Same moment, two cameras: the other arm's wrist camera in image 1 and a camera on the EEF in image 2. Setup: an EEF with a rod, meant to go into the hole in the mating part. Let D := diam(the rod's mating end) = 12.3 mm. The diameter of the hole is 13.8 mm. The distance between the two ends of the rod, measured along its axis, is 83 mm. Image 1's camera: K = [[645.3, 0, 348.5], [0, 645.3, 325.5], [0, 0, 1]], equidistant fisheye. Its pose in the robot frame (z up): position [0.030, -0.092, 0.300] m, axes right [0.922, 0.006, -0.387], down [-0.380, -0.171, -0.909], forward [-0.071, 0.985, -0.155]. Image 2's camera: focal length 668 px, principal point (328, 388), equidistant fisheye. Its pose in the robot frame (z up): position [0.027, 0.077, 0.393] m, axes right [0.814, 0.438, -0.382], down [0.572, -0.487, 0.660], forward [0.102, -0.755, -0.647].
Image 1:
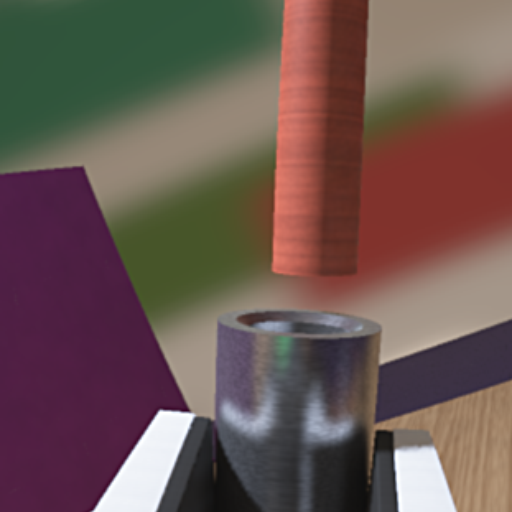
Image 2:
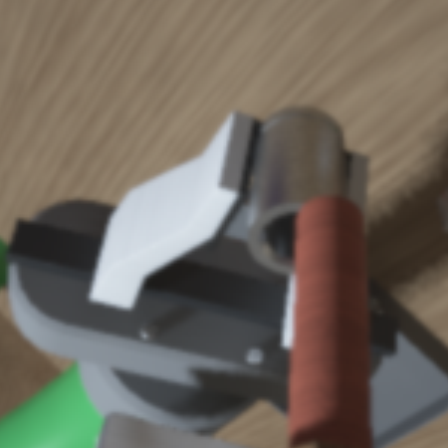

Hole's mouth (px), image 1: (299, 321)
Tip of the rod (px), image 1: (314, 271)
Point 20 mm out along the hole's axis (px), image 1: (309, 163)
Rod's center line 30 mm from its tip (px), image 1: (323, 66)
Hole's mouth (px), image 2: (299, 240)
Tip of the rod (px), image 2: (330, 220)
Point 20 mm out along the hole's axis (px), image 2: (298, 318)
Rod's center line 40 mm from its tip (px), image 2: (330, 407)
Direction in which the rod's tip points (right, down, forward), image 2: [0.00, -0.85, 0.53]
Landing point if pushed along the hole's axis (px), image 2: (330, 200)
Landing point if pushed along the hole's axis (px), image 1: (312, 308)
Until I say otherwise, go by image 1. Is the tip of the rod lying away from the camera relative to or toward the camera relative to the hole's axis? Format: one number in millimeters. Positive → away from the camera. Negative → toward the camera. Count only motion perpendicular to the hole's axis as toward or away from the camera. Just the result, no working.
12.3
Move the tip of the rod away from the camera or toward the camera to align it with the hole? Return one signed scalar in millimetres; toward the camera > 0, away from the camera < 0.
12.3
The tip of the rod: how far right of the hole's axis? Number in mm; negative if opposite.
1.6
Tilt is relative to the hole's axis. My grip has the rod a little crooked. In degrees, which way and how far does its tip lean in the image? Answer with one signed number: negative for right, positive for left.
-2°
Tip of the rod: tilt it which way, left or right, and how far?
2° to the left
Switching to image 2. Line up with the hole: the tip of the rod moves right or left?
Left
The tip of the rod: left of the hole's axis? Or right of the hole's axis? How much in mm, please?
Right, 6.1 mm
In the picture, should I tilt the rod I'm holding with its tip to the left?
Yes
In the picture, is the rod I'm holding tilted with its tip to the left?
No
